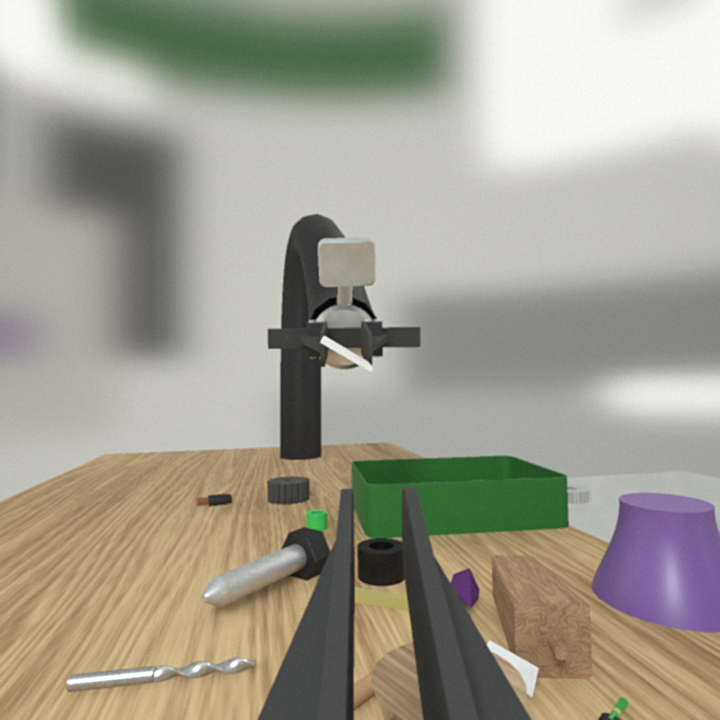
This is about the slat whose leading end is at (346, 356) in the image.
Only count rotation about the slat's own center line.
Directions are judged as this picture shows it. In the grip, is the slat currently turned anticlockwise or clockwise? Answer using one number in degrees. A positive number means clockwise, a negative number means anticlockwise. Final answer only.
+31.4

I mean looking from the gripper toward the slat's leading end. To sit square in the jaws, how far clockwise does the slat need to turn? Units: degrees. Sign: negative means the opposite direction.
+31.4
